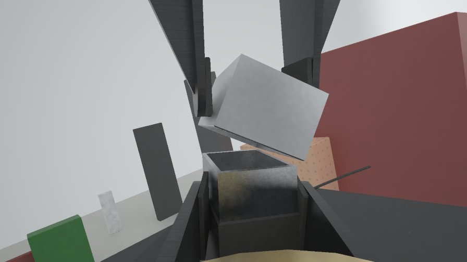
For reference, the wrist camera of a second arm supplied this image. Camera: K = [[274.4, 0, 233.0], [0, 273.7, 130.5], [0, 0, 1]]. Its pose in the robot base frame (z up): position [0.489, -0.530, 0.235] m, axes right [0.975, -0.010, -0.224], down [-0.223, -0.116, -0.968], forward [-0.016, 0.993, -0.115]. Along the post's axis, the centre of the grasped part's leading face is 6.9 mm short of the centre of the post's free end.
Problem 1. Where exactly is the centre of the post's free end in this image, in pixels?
(241, 158)
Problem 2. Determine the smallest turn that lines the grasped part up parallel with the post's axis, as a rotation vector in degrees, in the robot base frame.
[7, -23, 0]
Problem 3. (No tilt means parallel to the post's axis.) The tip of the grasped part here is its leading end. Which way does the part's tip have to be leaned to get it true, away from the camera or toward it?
Away
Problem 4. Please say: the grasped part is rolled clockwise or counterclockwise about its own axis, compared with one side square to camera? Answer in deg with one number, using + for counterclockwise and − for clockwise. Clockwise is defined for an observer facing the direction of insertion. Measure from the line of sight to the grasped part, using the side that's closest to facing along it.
14.9
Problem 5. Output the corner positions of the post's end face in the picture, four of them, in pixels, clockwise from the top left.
(202, 153), (257, 148), (296, 166), (217, 173)
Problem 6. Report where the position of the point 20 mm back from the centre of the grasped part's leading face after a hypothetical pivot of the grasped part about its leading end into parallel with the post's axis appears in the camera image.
(239, 84)
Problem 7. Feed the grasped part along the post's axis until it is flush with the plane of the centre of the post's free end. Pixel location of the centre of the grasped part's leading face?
(242, 158)
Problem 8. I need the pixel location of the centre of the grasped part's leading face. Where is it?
(241, 139)
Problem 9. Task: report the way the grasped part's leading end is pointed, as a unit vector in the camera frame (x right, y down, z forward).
[-0.35, 0.93, -0.05]
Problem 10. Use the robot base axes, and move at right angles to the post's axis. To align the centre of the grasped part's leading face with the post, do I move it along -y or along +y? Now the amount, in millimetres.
+y, 0.1 mm
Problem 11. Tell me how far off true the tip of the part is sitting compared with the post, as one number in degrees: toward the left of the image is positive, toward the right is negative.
22.9°
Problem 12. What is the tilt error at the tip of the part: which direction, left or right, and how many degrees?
Left, 22.9°
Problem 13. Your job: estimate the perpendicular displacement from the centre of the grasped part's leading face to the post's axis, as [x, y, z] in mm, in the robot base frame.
[-0.1, 0.1, 0.0]
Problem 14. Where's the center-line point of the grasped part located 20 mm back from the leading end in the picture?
(260, 89)
